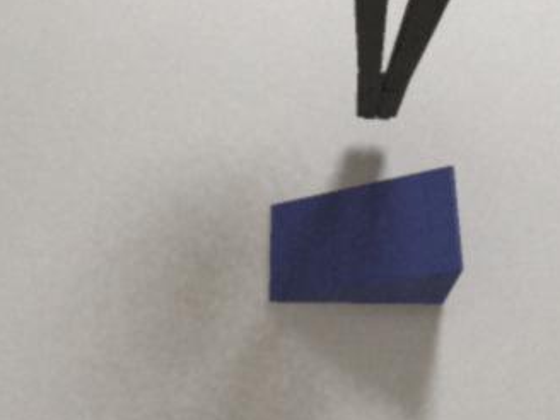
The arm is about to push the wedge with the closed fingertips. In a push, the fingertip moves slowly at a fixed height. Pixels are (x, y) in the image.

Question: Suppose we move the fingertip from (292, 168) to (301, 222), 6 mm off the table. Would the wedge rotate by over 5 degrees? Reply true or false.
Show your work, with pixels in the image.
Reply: In the image, it goes mostly down.
The center of mass is at (383, 242). Projected to the push's height, it's at (380, 249).
The push's line passes left of the center of mass.
Pushing down, left of the center of mass, turns it counterclockwise.
Answer: true
